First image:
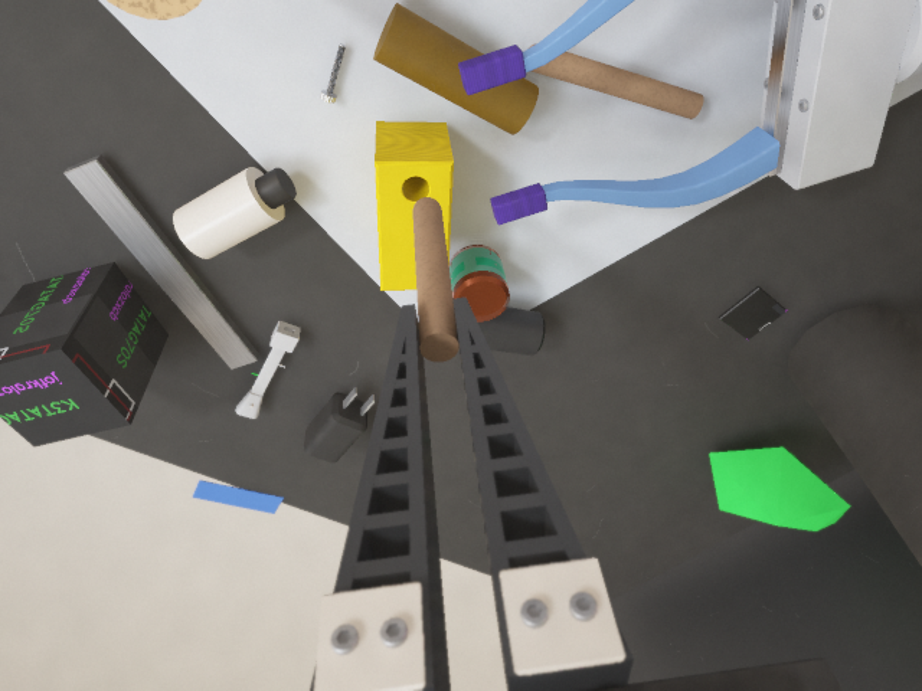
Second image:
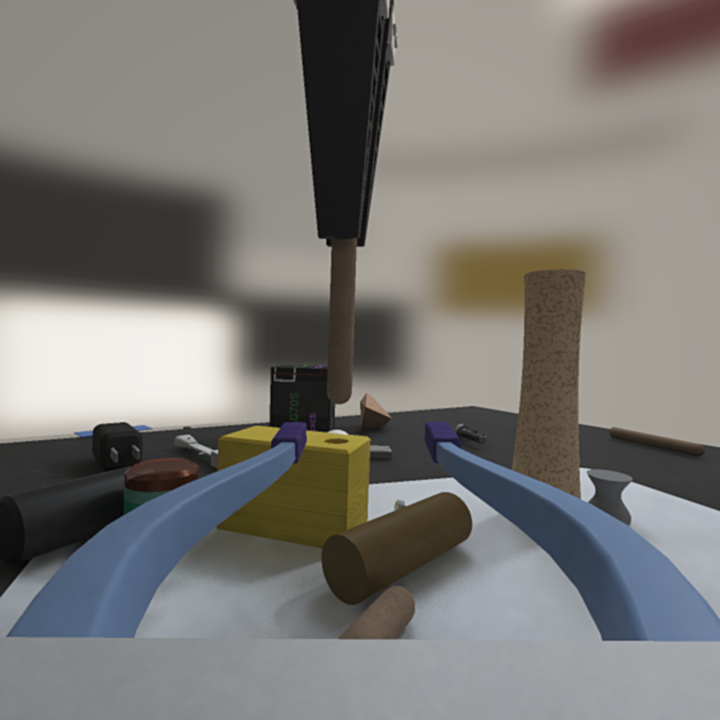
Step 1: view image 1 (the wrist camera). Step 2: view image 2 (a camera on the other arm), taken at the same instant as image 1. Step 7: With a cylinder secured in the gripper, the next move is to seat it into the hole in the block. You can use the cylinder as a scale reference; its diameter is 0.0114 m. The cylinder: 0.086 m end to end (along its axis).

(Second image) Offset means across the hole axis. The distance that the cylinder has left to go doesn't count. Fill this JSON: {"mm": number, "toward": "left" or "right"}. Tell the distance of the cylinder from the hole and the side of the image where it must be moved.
{"mm": 1.0, "toward": "left"}
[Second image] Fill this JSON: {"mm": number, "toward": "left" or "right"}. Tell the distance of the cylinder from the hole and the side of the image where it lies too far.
{"mm": 1.0, "toward": "right"}
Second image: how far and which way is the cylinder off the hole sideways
1.0 mm right
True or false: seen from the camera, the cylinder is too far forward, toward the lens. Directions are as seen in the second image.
True
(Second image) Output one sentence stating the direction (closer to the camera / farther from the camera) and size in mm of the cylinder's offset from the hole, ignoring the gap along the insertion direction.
The cylinder is 4.2 mm closer to the camera.
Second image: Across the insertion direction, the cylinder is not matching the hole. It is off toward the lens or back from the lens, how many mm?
Toward the lens, 4.2 mm.
